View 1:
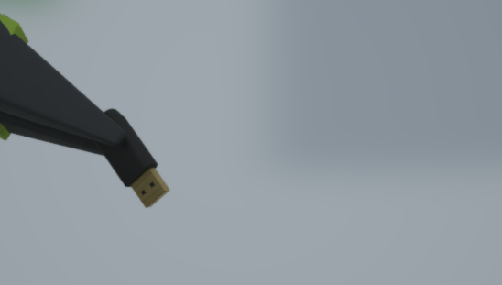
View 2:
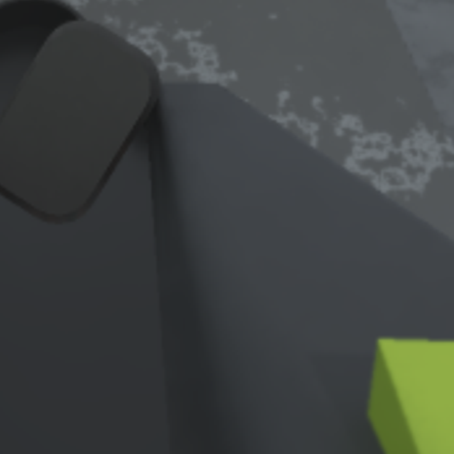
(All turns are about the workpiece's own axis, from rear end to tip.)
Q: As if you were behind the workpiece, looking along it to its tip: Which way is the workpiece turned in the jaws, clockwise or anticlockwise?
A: clockwise

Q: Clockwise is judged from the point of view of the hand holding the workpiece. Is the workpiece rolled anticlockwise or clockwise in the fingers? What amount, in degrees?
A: clockwise, 31°

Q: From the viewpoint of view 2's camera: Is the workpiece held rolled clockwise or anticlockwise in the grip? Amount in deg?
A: clockwise, 31°
